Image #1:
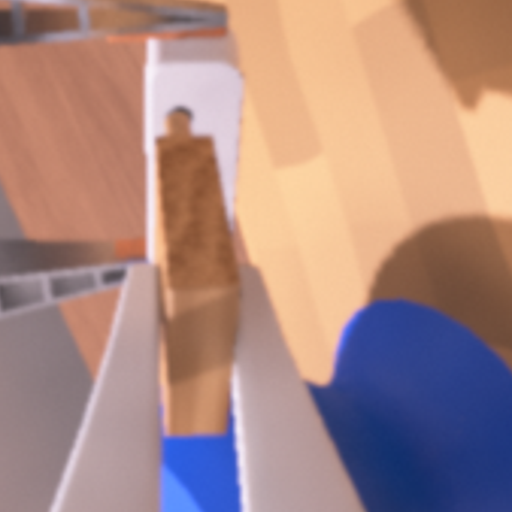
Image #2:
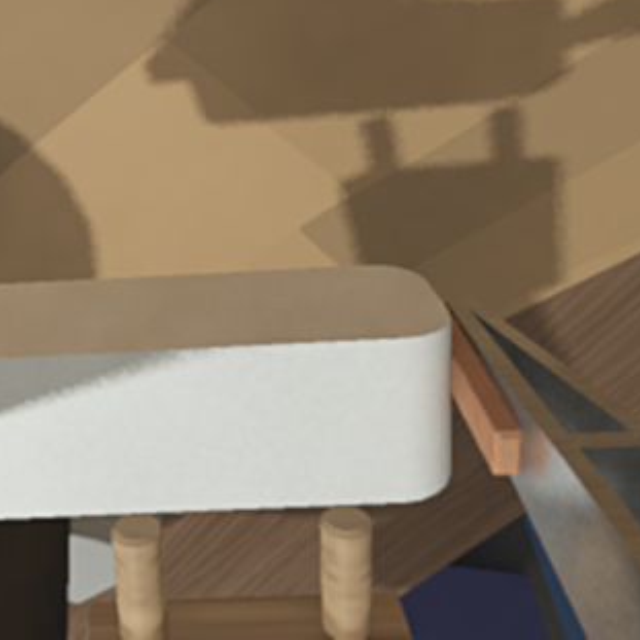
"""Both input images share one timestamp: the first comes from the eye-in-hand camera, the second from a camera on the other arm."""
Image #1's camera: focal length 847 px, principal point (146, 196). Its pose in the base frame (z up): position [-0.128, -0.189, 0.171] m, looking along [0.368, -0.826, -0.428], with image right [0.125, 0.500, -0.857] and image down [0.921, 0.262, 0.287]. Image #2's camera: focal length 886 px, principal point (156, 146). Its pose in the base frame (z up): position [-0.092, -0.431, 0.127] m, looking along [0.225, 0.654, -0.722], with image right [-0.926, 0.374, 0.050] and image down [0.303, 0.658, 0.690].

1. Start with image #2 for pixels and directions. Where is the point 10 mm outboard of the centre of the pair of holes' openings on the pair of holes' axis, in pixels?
(215, 553)
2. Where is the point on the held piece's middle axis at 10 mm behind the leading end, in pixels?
(243, 597)
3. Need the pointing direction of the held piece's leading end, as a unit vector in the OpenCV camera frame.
[-0.06, -0.96, -0.27]
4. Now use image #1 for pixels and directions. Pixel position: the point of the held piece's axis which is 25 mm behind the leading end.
(185, 243)
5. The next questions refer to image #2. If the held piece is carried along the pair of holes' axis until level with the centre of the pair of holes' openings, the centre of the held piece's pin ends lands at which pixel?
(237, 476)
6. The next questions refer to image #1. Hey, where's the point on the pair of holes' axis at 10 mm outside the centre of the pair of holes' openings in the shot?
(179, 189)
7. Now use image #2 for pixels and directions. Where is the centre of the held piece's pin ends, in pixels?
(240, 521)
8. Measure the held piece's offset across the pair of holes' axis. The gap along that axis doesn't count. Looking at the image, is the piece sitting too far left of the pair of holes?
No
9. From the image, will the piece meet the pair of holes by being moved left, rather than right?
Yes
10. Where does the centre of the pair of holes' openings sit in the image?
(210, 473)
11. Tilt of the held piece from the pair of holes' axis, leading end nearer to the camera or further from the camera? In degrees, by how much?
3° nearer
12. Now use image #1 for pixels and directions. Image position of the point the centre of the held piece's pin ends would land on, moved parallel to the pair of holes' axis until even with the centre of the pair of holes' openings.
(175, 151)
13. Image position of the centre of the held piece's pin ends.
(175, 166)
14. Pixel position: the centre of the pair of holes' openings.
(178, 162)
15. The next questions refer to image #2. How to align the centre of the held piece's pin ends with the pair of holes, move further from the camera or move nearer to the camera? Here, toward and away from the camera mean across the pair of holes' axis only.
Further
